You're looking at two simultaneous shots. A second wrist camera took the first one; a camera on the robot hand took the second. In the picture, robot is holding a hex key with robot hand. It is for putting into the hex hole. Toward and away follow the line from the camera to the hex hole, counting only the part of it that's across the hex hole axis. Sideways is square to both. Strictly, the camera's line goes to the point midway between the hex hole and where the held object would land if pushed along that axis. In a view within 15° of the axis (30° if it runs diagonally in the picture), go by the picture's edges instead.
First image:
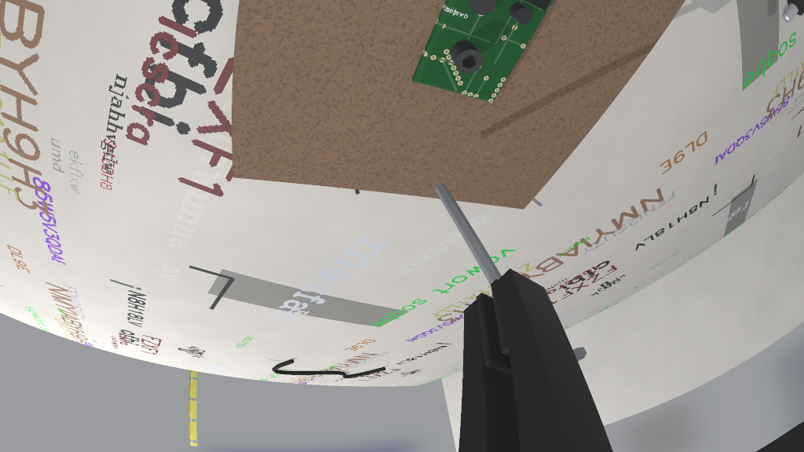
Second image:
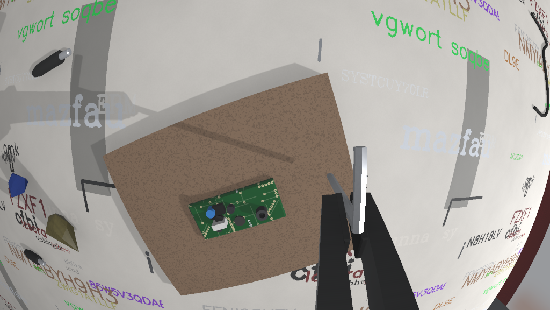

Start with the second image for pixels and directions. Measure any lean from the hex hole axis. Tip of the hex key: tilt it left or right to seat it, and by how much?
Left by 7°
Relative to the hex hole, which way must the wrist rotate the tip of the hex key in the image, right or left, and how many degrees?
Left, 7 degrees
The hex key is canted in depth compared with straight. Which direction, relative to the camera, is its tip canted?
Away from the camera
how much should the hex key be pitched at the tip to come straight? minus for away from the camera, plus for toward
+9°
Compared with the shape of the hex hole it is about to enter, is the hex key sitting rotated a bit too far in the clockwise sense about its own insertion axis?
Yes
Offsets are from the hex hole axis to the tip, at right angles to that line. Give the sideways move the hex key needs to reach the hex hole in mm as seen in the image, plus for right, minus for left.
-42.0 mm
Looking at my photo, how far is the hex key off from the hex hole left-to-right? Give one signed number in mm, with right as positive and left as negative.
+42.0 mm
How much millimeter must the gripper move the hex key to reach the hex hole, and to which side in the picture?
42.0 mm to the left
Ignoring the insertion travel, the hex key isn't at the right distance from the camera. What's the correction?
Move it farther from the camera.
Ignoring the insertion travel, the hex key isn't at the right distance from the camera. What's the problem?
It's too close to the camera.
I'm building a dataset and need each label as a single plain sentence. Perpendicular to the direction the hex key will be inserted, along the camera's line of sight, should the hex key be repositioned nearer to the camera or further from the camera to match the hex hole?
It should be repositioned further from the camera.
